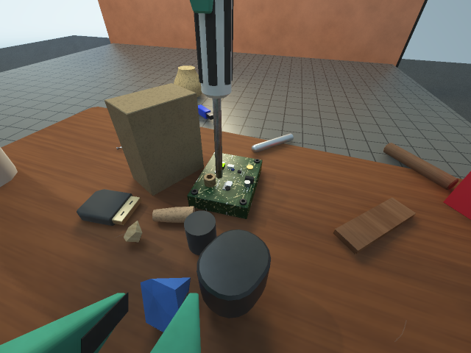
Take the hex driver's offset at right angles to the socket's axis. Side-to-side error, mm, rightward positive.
9.4 mm

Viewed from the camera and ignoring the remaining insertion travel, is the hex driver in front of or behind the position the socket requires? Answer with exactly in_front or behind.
in_front

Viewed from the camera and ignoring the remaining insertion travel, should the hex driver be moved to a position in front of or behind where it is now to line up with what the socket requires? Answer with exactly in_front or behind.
behind

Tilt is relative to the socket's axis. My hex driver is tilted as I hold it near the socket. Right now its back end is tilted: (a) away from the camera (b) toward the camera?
a

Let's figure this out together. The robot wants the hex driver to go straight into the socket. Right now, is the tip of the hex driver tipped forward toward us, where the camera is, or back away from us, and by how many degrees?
Forward toward us, 2 degrees.
